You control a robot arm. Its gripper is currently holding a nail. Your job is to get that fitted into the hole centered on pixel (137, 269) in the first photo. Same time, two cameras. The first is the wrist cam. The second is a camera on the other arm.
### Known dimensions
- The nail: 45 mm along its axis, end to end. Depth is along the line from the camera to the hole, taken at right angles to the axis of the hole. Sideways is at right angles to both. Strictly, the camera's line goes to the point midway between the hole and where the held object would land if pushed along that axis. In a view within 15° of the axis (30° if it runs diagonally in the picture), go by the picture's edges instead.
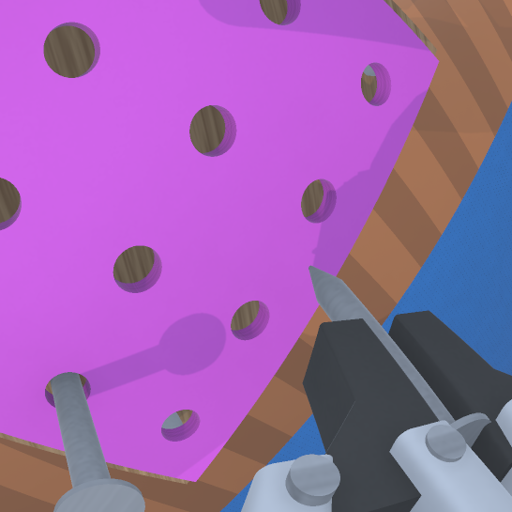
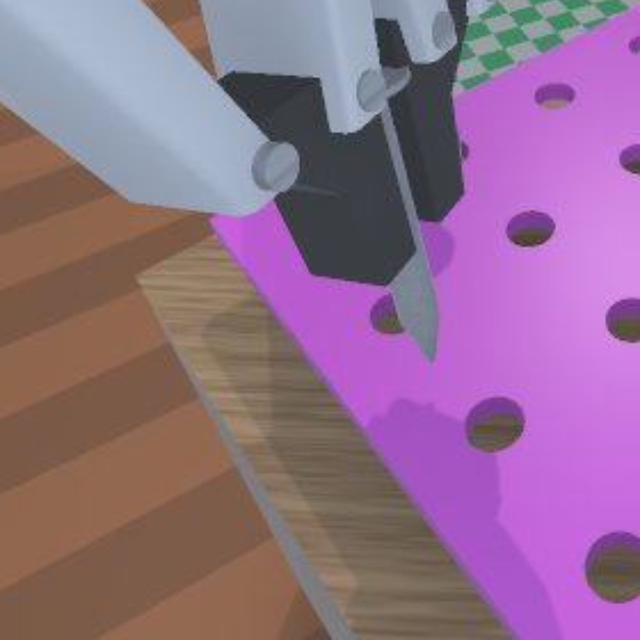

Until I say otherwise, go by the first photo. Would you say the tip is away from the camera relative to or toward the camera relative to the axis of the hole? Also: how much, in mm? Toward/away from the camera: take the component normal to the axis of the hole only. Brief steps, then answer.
The first photo: tip at [310, 267], hole at [137, 269]
The second photo: tip at [432, 360], hole at [530, 228]
Let g be the gap along the axis, d the offset away from the first photo's camera, and s the offset downward in the first photo
s ≈ -19.1 mm
In the first photo it looks 18.9 mm out along the axis: 0.45 g + 0.86 d + 0.24 s = 18.9
In the second photo it looks -16.5 mm out along the axis: 0.69 g - 0.28 d + 0.67 s = -16.5
Solving: g = 4.7 mm, d = 24.8 mm
Answer: away, 24.8 mm
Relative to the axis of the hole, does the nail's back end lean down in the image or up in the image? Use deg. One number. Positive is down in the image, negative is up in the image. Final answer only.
12
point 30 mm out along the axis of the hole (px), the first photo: [210, 365]
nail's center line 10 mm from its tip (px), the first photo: [335, 297]
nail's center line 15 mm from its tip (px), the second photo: [409, 276]
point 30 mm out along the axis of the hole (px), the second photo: [515, 89]
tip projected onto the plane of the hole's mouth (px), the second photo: [436, 379]
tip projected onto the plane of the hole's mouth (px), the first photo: [296, 258]
